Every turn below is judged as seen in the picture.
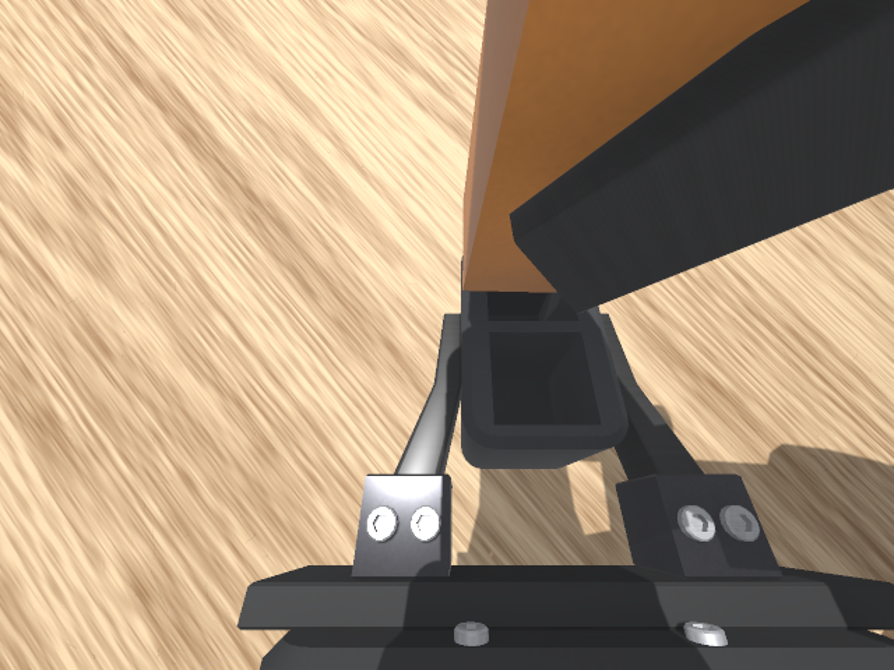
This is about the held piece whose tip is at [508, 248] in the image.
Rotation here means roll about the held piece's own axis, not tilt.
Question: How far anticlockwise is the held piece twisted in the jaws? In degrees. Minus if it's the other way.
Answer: 2
